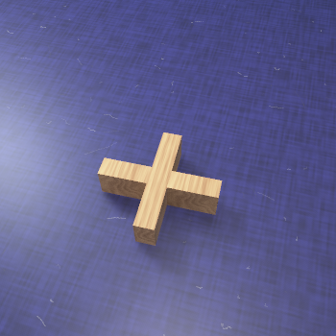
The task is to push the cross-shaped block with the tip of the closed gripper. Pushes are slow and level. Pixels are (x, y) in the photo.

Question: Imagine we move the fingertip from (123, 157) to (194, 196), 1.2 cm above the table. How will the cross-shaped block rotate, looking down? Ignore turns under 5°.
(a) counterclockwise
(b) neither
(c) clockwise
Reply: c
